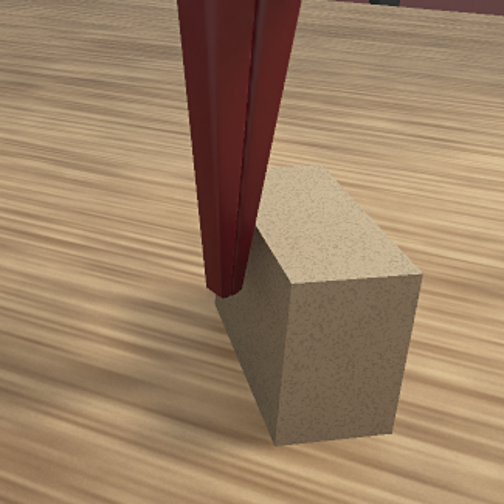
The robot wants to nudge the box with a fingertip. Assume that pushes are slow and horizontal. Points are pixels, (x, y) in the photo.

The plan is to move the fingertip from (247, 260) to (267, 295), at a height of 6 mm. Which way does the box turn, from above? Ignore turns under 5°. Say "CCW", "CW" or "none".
none
